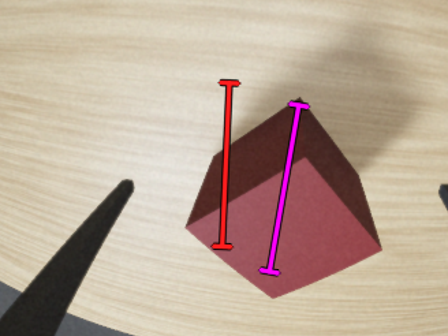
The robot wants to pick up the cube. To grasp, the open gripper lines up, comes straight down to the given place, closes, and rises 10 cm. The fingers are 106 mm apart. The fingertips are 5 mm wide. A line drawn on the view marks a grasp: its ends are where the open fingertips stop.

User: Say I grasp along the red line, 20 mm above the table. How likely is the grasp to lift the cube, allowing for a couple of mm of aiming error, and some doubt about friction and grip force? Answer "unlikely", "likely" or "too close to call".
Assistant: unlikely
